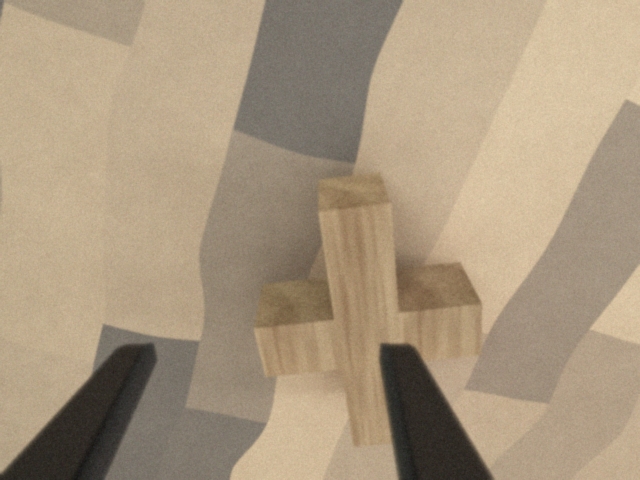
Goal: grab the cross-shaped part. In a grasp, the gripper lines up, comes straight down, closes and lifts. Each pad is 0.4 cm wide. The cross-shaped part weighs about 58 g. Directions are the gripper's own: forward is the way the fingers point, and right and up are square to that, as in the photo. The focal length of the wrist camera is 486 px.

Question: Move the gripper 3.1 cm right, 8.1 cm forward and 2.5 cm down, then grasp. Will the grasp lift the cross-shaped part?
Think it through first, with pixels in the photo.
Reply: Open fingertips: [320, 257] and [437, 257]
Their height above the table: 0.9 cm
Way in: clear.
The fingers overlap it by 1.9 cm from their tips.
Width at the pads: 2.1 cm
Once gripped, the pads press on it head-on.
Weight: about 58 g
Center of mass: [365, 317], 2.3 cm horizontally from the middle of where it's gripped
The pads can hold that.
Answer: Yes

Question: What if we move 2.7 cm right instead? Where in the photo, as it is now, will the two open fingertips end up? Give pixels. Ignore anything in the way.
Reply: [297, 350] and [520, 350]

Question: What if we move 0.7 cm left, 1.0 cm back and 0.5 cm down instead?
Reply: [103, 412] and [343, 412]
